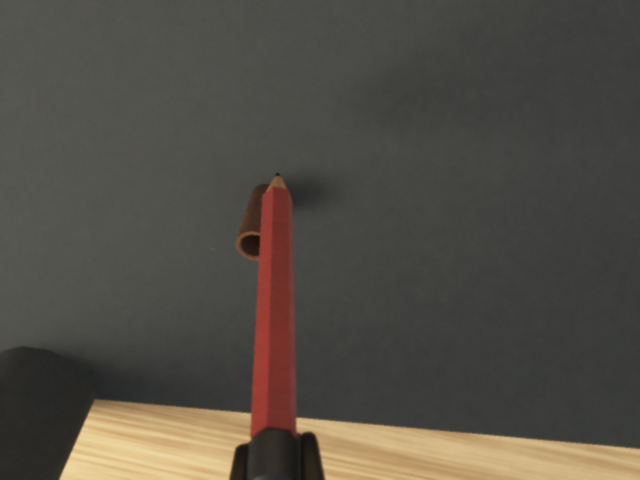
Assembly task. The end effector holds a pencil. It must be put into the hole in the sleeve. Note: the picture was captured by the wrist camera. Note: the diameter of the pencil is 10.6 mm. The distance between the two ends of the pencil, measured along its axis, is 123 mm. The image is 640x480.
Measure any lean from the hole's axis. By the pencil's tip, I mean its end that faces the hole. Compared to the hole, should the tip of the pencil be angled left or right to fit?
Right.
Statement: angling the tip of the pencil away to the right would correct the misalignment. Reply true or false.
true
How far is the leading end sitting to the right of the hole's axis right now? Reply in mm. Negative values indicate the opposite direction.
0.9
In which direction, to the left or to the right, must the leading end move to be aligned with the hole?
Left
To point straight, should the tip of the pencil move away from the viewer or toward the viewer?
toward
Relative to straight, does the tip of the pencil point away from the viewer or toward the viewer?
away
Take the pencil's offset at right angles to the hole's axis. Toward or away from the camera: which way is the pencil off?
Toward the camera
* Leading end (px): (277, 173)
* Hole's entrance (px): (254, 246)
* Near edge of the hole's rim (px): (257, 236)
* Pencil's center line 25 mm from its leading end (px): (277, 213)
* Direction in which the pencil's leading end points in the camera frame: [-0.05, -0.61, 0.79]
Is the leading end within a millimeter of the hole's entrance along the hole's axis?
Yes
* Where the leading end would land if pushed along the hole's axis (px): (277, 173)
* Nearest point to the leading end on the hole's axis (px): (254, 246)
